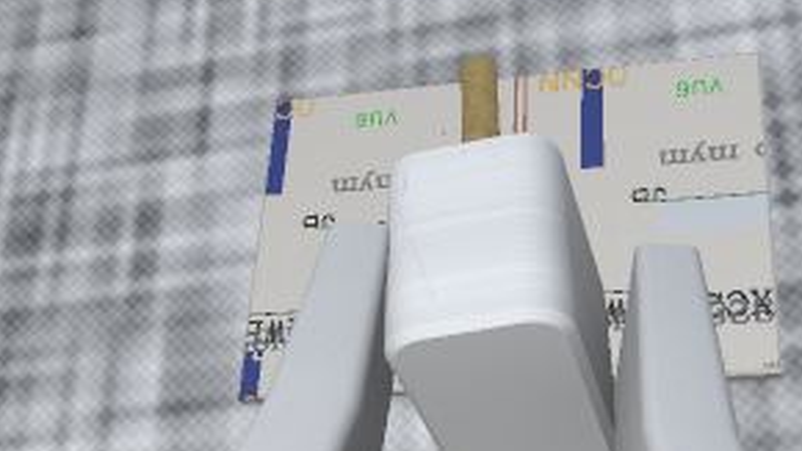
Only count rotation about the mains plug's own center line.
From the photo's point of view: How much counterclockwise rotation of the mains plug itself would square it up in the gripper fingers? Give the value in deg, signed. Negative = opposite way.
-16

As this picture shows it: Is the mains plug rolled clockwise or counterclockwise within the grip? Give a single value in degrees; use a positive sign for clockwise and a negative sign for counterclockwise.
-16

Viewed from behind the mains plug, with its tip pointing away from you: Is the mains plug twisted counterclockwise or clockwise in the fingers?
counterclockwise

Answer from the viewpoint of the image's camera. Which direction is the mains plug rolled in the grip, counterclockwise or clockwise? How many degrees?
16° counterclockwise
